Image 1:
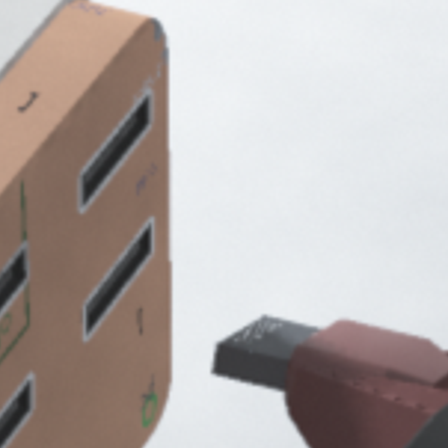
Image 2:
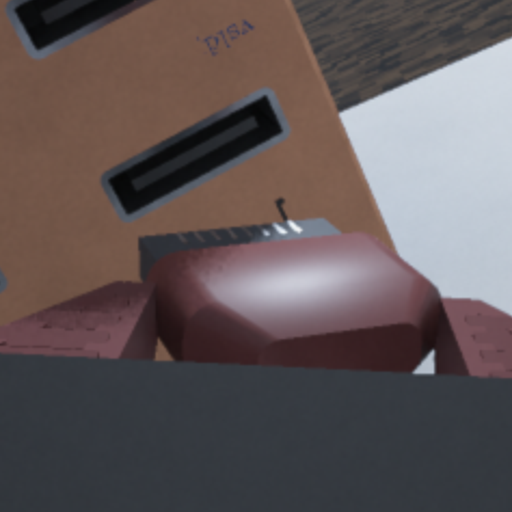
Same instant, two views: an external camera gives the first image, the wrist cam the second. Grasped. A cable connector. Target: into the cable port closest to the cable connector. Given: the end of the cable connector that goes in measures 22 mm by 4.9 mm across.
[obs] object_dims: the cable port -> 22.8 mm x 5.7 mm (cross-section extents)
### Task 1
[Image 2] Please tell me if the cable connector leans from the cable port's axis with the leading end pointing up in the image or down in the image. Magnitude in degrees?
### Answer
Down, 1°

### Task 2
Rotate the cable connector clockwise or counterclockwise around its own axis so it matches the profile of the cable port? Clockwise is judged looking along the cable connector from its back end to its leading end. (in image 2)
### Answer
Counterclockwise

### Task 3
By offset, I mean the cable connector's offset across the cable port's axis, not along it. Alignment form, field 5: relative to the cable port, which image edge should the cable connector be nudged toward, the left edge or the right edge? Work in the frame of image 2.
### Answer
Right edge

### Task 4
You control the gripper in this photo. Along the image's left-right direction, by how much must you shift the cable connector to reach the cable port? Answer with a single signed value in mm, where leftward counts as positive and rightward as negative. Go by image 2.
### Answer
-1.0 mm

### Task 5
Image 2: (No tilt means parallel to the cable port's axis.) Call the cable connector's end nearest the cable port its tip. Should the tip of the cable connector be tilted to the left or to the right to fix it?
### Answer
The tip should be tilted to the right.

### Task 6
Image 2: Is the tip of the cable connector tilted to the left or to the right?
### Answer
The tip is tilted to the left.

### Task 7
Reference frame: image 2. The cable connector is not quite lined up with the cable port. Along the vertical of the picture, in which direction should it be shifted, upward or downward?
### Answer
Upward

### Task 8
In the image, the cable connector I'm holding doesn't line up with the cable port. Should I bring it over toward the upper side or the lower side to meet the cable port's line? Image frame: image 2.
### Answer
upper
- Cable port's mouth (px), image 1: [118, 278]
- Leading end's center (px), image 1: [237, 343]
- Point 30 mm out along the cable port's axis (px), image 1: [303, 329]
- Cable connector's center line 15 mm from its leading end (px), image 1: [333, 367]
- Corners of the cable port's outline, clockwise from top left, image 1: [151, 221], [151, 251], [85, 337], [84, 306]
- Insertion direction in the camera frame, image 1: [-0.91, -0.25, 0.33]
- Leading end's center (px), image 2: [232, 246]
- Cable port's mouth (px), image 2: [196, 155]
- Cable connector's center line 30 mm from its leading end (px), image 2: [333, 352]
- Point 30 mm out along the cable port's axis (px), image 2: [264, 237]
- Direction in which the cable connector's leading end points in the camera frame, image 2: [-0.37, -0.38, 0.85]
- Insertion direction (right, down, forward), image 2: [-0.32, -0.40, 0.86]
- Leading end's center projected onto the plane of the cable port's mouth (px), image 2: [190, 189]
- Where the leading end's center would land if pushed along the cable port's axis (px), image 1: [111, 308]

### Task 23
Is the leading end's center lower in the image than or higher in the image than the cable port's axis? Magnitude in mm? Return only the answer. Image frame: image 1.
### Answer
Lower, 4.6 mm

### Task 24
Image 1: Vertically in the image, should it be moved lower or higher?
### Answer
Higher
